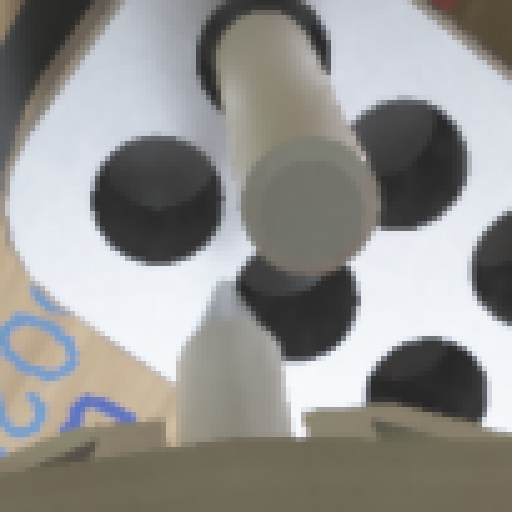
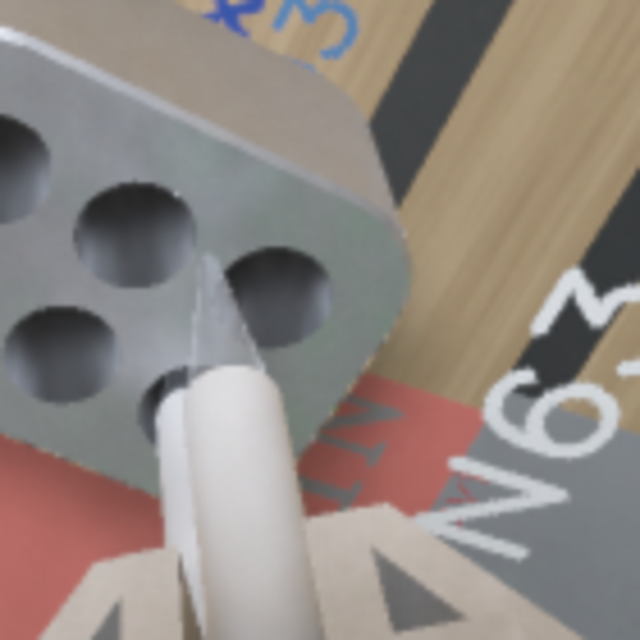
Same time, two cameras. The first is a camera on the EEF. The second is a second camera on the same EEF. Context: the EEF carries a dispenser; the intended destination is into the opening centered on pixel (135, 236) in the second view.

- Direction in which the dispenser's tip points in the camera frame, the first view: [-0.03, -0.38, 0.92]
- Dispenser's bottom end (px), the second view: (208, 259)
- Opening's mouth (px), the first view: (295, 301)
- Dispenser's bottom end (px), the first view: (223, 285)
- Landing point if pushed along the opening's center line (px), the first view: (222, 278)
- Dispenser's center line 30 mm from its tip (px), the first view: (233, 413)
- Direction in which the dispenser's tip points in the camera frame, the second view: [-0.05, -0.54, 0.84]

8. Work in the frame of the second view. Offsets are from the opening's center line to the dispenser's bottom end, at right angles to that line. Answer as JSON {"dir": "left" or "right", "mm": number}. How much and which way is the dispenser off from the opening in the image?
{"dir": "right", "mm": 5.9}

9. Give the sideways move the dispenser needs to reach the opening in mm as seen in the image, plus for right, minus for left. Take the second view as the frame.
-5.9 mm
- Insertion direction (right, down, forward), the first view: [-0.04, -0.38, 0.92]
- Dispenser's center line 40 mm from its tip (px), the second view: (259, 579)

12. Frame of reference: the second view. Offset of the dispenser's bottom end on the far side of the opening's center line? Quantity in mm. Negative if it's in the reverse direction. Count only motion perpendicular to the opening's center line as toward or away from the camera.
1.7
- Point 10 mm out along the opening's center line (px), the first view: (304, 339)

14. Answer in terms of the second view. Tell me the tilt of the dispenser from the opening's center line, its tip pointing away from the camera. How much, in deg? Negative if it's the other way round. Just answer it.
0

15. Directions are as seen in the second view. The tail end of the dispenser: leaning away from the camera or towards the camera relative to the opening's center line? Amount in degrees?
0°
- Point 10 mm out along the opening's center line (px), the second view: (139, 299)
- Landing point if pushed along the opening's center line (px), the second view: (206, 246)
